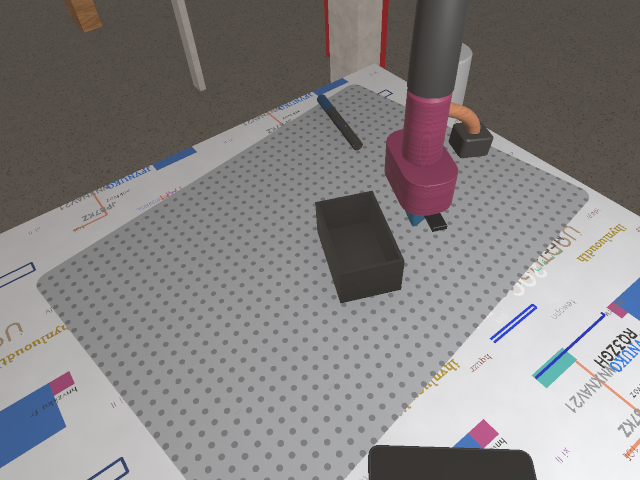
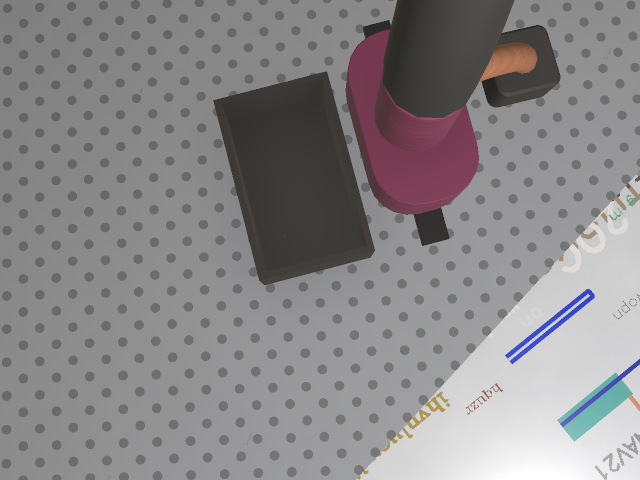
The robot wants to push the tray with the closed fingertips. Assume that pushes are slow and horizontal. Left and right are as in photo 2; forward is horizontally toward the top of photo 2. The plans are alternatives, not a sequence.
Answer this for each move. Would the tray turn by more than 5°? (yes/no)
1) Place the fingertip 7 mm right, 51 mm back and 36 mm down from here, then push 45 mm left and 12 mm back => yes
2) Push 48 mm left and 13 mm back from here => no
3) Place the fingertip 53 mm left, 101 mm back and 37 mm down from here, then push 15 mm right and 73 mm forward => yes
